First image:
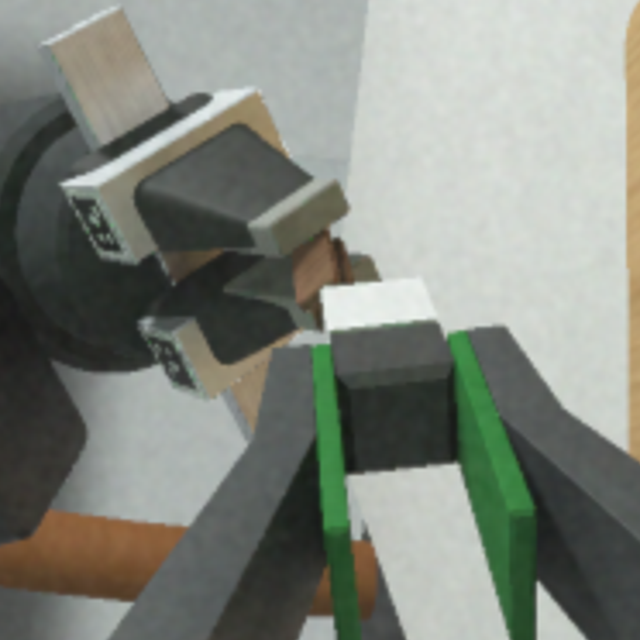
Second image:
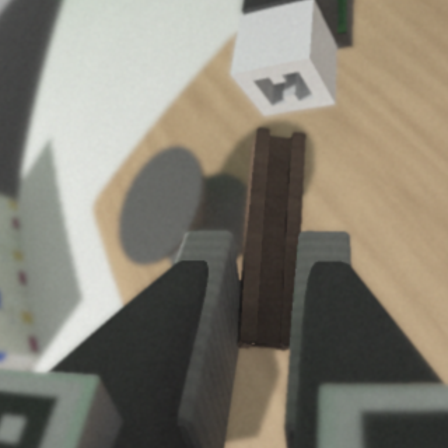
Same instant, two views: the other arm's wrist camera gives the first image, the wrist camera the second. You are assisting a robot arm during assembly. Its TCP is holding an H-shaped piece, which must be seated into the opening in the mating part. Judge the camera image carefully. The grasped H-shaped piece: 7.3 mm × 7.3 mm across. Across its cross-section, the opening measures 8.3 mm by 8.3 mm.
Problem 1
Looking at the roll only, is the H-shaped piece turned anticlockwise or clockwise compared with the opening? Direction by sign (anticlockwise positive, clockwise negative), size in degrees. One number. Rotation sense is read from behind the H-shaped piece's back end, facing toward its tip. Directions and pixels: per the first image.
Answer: -32
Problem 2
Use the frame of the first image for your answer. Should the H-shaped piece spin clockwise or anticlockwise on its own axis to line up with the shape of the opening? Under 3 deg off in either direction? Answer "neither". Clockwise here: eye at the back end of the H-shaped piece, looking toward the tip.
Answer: Anticlockwise
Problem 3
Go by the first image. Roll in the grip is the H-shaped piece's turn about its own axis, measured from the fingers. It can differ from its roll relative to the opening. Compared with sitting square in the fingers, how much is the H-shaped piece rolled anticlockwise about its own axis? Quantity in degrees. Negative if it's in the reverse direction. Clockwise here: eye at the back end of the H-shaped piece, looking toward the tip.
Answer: -14
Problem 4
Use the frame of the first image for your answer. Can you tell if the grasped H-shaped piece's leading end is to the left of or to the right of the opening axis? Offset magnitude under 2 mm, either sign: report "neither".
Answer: Left
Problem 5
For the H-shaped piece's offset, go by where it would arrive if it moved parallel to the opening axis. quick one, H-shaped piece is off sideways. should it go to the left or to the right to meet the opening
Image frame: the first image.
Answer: to the right
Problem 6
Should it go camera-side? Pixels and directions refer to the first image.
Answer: Yes.
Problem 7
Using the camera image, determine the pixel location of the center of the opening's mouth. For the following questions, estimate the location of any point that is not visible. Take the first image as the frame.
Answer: [374, 328]
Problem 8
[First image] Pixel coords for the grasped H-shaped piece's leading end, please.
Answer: [329, 308]
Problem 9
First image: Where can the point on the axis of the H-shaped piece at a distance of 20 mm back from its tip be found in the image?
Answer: [321, 261]
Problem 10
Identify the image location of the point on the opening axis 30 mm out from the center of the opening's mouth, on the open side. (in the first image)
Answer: [354, 254]
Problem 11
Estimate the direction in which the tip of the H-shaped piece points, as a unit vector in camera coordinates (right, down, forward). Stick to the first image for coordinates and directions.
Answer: [0.05, 0.41, -0.91]
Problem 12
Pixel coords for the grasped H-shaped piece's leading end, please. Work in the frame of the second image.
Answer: [278, 139]
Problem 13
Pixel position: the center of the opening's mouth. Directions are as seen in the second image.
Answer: [284, 89]
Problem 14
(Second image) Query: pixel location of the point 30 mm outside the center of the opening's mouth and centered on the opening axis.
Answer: [272, 253]
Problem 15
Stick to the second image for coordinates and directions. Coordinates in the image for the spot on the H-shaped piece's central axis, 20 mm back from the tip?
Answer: [269, 266]
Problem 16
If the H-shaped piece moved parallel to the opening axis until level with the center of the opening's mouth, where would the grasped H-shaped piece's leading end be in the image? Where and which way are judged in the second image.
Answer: [284, 68]
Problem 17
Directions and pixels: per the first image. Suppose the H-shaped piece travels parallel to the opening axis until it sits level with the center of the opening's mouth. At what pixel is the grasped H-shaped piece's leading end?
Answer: [336, 346]
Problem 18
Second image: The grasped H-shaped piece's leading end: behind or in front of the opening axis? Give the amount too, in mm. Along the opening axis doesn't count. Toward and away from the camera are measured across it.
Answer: In front, 6.1 mm
